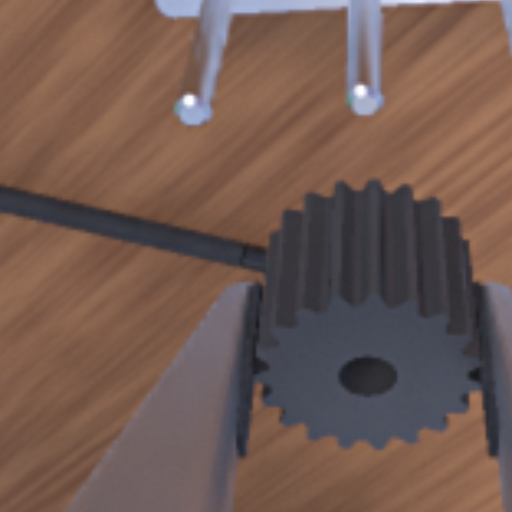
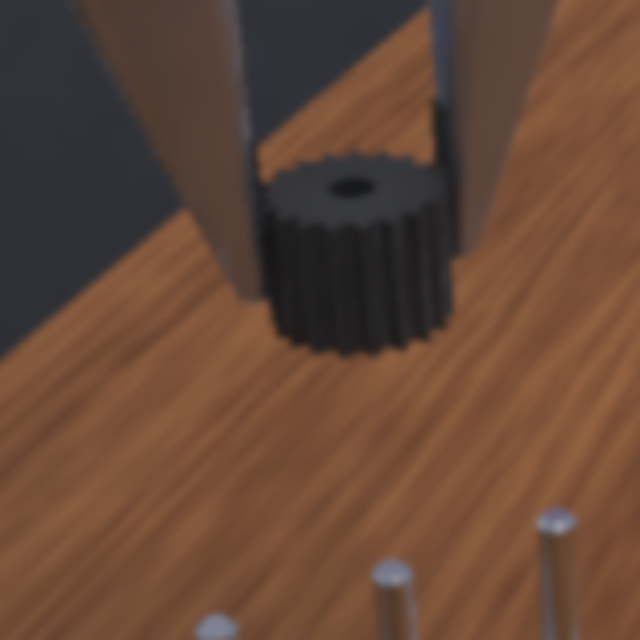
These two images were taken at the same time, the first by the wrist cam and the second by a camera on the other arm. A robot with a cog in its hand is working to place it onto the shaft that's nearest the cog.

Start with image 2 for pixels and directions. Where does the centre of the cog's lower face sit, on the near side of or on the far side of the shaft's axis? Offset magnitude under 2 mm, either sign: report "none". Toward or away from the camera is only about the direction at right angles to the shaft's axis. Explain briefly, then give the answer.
Image 2: leading end at (363, 314), shaft at (391, 567)
Image 1: leading end at (368, 257), shaft at (364, 105)
Let g be the gap along the axis, d the offset away from image 2's camera, and s the offset to the right in image 2
s ≈ -0.9 mm
In image 2 it looks 38.3 mm out along the axis: 0.83 g + 0.56 d = 38.3
In image 1 it looks 20.7 mm out along the axis: 0.58 g - 0.78 d + 0.24 s = 20.7
Solving: g = 42.8 mm, d = 5.0 mm
Answer: Far side
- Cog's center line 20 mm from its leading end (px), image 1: (367, 372)
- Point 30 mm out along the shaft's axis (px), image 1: (364, 221)
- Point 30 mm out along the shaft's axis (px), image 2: (377, 404)
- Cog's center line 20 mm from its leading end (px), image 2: (352, 192)
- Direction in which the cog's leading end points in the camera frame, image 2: [0.05, 0.85, 0.52]
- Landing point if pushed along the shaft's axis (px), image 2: (384, 551)
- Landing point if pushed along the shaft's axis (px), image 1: (368, 81)
